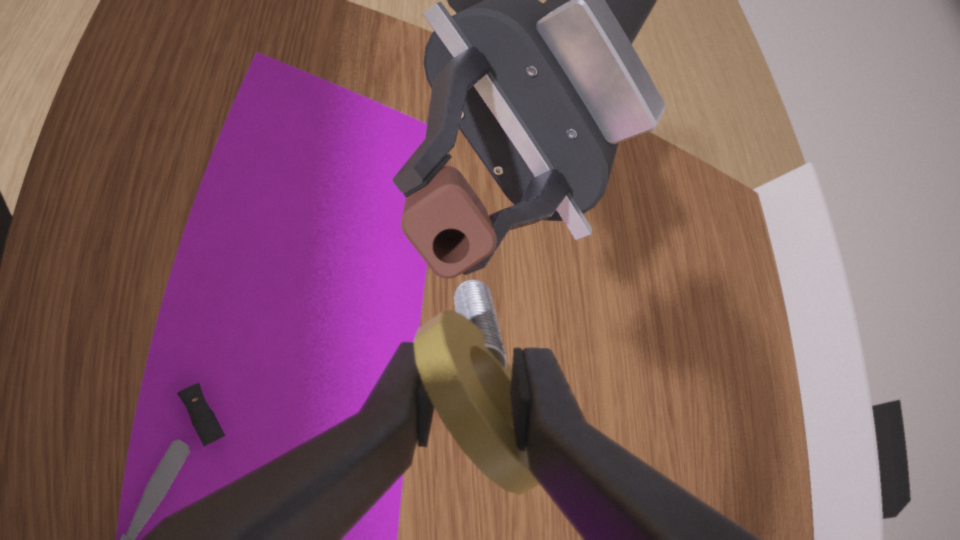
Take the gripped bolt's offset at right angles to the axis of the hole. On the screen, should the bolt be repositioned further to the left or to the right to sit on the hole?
It should be repositioned further to the left.
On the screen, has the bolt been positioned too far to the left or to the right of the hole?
It has been positioned too far to the right.
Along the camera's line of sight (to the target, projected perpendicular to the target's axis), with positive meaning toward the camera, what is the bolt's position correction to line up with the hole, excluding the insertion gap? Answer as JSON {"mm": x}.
{"mm": 6.3}
